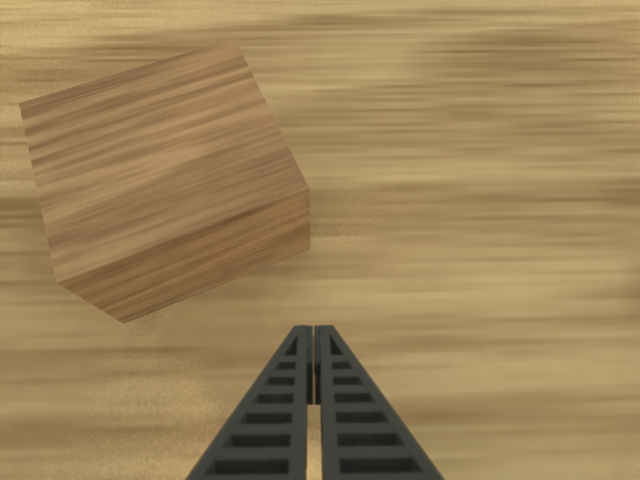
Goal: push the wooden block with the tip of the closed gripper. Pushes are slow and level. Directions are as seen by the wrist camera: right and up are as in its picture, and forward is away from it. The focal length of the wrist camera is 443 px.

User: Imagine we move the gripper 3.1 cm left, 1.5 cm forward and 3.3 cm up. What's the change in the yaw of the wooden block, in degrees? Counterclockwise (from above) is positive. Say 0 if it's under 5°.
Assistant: 0

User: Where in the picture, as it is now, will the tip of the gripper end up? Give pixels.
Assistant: (201, 211)
